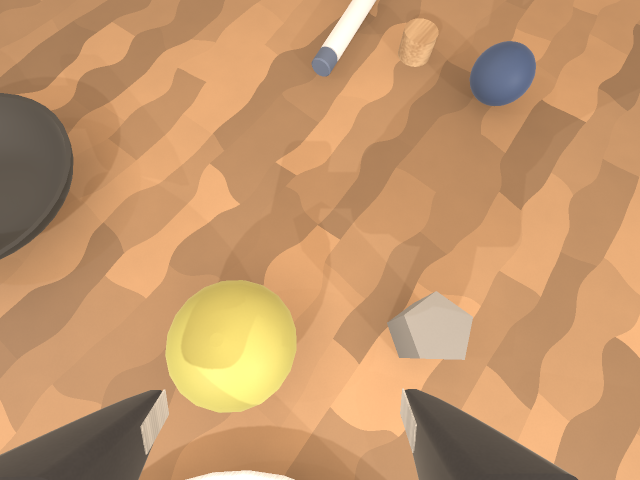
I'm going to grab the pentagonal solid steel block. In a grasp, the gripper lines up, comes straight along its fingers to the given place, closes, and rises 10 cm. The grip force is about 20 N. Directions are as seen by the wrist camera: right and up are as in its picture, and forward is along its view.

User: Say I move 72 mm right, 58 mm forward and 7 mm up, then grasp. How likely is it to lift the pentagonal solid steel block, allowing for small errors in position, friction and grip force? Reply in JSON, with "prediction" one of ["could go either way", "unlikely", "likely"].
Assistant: {"prediction": "likely"}

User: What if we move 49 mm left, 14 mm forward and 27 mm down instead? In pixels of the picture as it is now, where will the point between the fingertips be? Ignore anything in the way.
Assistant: (165, 451)

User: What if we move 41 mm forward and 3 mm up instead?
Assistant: (293, 353)
